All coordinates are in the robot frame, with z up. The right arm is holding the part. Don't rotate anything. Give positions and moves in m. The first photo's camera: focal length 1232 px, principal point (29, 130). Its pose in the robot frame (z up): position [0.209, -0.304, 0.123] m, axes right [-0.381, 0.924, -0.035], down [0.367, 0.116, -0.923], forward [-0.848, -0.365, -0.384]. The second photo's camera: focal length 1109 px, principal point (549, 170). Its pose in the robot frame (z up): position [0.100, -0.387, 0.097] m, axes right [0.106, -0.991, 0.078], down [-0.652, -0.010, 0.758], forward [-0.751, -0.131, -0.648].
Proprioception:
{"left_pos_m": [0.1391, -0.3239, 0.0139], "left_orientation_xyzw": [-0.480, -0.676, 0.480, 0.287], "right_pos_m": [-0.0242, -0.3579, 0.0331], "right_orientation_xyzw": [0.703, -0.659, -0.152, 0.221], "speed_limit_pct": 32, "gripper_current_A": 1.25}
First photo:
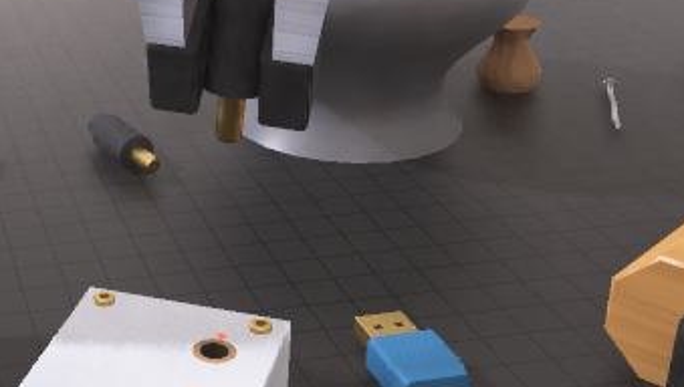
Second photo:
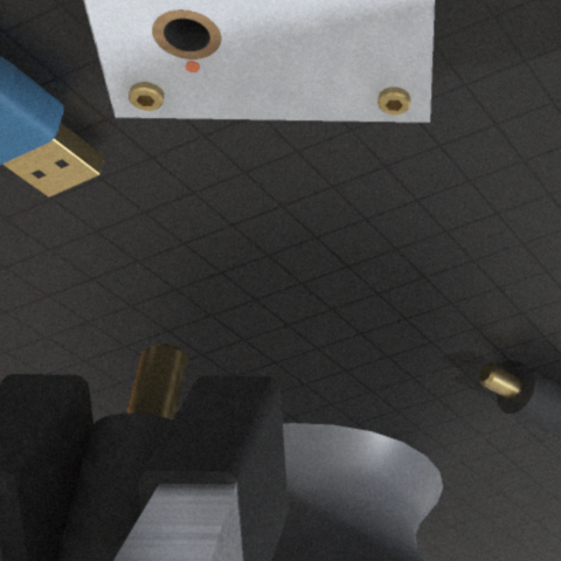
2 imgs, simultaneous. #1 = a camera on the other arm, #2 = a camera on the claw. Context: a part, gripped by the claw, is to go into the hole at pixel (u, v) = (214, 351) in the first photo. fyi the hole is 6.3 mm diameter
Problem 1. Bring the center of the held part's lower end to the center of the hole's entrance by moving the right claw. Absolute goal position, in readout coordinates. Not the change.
[-0.0117, -0.3564, -0.0102]

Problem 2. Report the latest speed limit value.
32%
